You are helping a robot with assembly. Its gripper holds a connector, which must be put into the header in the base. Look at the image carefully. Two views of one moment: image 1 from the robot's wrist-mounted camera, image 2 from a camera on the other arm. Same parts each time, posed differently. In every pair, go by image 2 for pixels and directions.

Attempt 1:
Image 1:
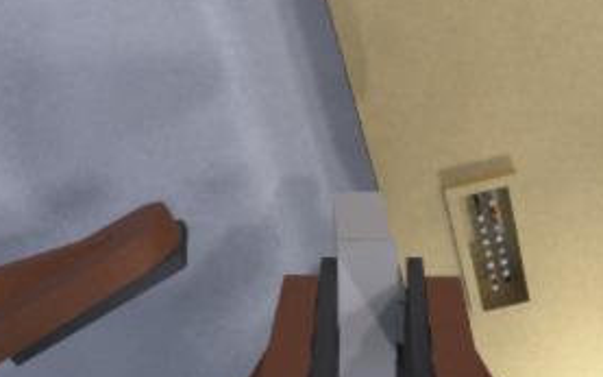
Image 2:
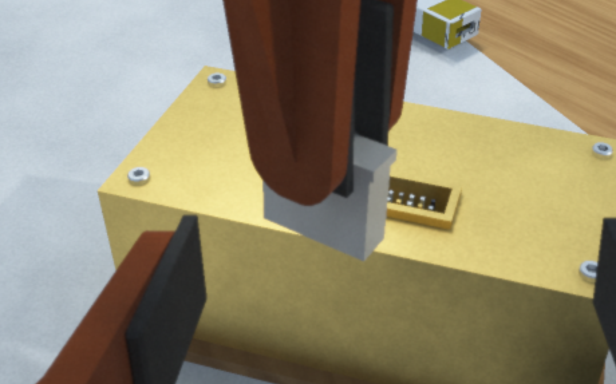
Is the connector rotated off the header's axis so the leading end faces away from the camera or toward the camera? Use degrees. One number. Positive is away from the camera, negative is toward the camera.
-3.8
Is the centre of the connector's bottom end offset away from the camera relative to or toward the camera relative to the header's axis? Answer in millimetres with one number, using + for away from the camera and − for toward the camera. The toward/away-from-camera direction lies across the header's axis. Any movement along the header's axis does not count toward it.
-16.3
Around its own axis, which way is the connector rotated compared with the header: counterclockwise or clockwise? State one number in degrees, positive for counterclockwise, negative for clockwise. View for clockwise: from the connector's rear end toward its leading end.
-14.2
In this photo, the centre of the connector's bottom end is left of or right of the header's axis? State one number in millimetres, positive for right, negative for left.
-12.1
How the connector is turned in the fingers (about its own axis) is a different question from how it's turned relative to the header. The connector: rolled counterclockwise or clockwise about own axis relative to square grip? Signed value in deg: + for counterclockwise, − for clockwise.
0.0
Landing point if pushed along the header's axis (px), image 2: [323, 251]
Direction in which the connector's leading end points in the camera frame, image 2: [-0.06, 0.83, 0.55]
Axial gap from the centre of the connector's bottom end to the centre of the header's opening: 4.9 mm

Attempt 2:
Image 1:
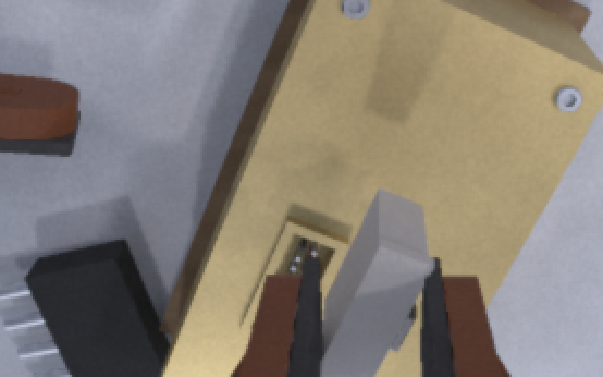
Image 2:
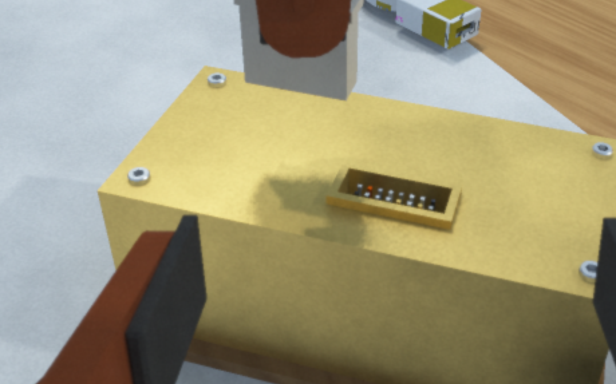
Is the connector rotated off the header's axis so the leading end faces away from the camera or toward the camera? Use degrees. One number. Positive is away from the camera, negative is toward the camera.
0.0
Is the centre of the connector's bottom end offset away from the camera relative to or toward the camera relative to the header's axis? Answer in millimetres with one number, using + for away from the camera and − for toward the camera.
11.1
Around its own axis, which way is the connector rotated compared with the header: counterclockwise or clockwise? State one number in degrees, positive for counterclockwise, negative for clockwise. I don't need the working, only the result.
0.0
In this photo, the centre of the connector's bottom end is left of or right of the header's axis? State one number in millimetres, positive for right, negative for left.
-17.2
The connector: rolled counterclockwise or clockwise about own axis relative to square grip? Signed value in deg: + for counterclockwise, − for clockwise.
-23.4
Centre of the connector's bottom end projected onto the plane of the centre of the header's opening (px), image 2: [303, 151]
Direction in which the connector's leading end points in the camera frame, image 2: [-0.03, 0.79, 0.61]
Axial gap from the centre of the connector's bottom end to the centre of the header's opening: 15.6 mm

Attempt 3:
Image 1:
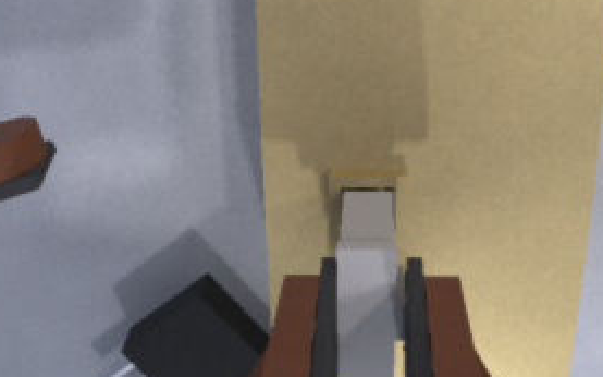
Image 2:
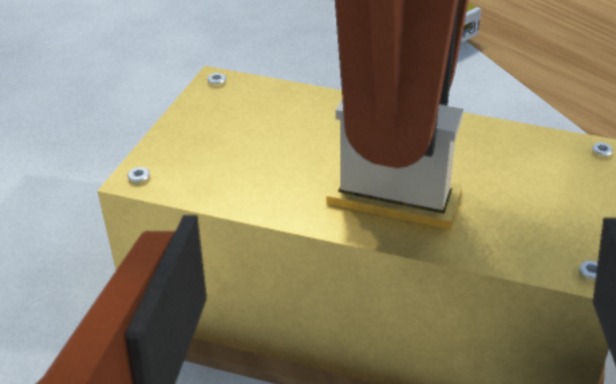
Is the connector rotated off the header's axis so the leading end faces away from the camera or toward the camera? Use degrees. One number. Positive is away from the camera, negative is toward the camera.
0.0
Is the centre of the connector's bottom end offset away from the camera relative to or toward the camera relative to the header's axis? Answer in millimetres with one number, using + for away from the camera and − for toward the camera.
0.0
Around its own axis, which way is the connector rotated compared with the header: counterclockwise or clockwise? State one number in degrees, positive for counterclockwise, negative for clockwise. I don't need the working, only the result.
0.0
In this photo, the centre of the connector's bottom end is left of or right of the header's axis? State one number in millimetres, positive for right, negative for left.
0.0
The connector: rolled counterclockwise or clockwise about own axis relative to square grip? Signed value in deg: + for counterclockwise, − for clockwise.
0.0
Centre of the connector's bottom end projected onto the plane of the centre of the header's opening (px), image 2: [395, 190]
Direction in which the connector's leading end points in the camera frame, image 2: [-0.04, 0.79, 0.61]
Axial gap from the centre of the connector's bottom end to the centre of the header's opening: 0.2 mm
